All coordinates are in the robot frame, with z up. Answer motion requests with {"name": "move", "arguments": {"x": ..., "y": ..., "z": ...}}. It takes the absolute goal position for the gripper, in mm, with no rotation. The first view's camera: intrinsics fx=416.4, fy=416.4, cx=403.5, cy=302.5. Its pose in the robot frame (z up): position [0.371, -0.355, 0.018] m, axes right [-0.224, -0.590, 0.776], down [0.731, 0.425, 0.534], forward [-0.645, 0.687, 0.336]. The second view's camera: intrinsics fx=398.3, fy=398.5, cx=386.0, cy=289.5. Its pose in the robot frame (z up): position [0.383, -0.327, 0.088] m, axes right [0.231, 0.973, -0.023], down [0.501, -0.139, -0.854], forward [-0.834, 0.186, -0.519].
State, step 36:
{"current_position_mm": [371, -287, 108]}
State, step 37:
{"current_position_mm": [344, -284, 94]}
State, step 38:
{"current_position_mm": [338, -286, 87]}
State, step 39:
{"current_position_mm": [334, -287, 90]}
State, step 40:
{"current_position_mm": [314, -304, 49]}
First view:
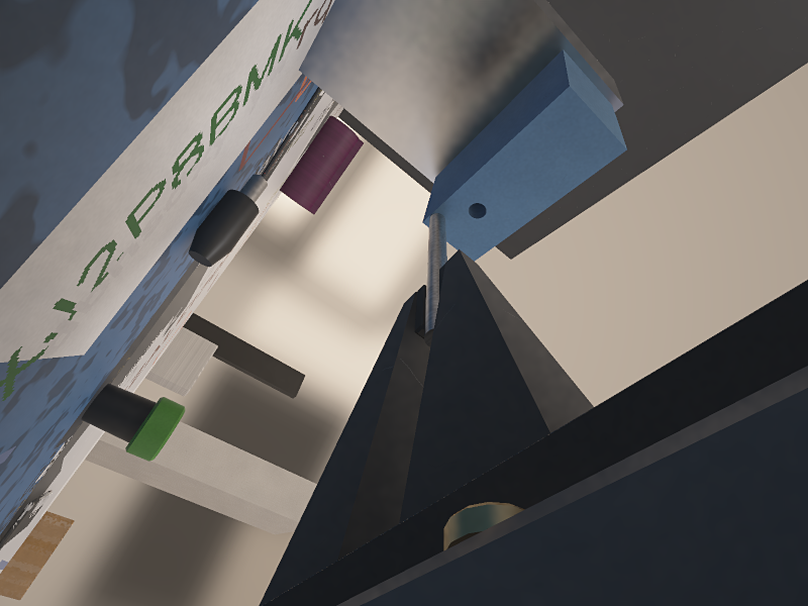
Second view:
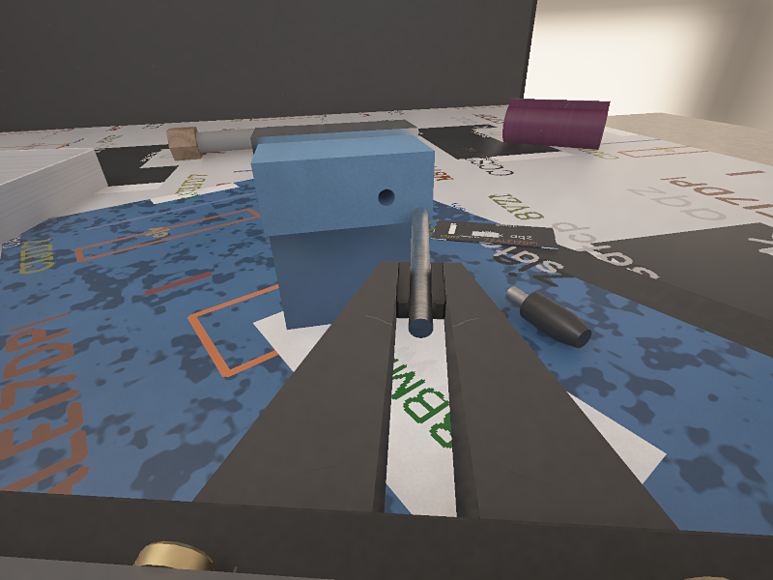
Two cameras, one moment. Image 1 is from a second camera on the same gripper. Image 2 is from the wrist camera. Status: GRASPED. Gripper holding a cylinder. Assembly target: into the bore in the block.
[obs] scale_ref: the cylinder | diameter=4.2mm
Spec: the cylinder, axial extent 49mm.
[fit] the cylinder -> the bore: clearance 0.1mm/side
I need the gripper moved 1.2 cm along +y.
{"name": "move", "arguments": {"x": 314, "y": -292, "z": 49}}
